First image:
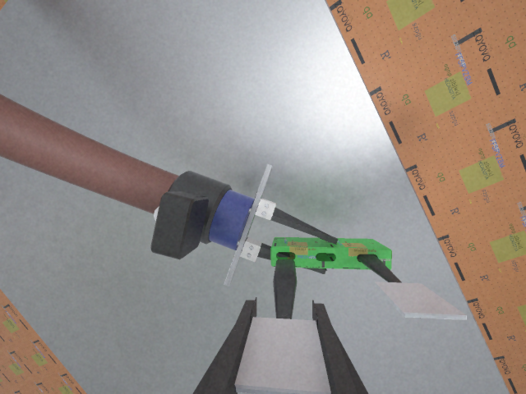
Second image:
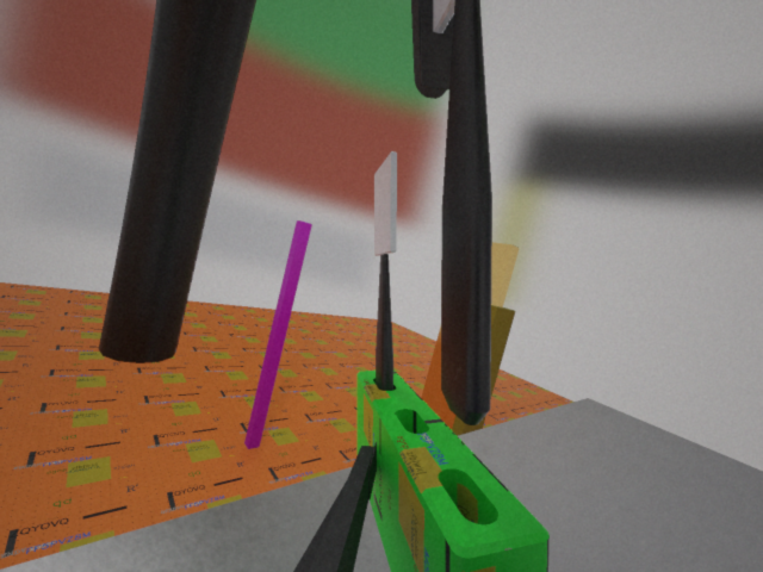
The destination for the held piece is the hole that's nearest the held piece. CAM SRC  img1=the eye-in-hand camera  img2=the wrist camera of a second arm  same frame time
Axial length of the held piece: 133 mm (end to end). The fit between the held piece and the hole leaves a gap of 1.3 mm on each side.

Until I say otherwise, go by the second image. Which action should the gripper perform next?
It's lined up and straight, so slide it straight in.
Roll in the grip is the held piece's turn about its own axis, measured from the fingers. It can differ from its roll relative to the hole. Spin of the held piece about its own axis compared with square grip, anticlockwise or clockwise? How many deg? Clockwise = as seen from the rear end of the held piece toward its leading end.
0°
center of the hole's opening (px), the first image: [285, 256]
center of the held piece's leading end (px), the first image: [285, 261]
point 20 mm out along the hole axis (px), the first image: [285, 262]
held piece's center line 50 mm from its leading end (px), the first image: [284, 284]
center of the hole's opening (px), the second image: [465, 493]
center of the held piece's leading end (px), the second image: [463, 415]
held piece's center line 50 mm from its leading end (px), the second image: [465, 190]
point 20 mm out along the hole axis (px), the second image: [466, 406]
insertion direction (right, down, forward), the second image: [0.00, 1.00, 0.04]
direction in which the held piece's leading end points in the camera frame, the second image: [0.00, 1.00, 0.04]
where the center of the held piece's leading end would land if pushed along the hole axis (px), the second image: [462, 493]
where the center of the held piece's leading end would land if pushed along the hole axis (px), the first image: [285, 255]
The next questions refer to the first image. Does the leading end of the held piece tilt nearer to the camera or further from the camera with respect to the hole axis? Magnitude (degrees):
0°
